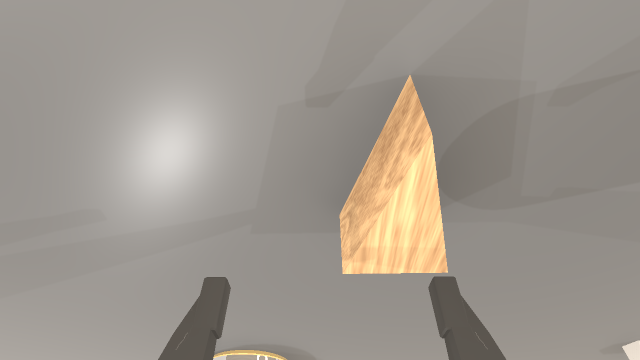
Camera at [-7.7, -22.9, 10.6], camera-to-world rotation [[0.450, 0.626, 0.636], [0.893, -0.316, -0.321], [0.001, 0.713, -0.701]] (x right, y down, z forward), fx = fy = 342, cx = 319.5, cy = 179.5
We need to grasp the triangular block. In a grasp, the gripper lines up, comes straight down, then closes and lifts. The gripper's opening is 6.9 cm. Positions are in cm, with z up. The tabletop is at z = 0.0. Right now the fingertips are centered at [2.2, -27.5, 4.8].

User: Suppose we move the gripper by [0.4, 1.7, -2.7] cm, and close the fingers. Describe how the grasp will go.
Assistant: It's held firmly, and lifts cleanly.

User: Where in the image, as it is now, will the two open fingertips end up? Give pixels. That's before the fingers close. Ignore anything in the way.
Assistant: [284, 213] and [460, 212]

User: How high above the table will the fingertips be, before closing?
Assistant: 2.1 cm

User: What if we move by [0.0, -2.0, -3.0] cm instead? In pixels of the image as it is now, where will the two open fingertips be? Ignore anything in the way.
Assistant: [204, 227] and [366, 226]

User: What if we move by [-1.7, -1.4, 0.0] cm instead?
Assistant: [161, 269] and [373, 269]

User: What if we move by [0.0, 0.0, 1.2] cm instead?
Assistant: [222, 316] and [438, 316]

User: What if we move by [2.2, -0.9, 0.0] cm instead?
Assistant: [245, 312] and [419, 311]

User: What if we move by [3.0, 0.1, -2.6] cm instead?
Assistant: [284, 257] and [436, 256]

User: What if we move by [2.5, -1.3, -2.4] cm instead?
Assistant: [250, 263] and [402, 263]

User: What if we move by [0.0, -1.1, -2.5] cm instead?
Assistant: [218, 232] and [388, 232]
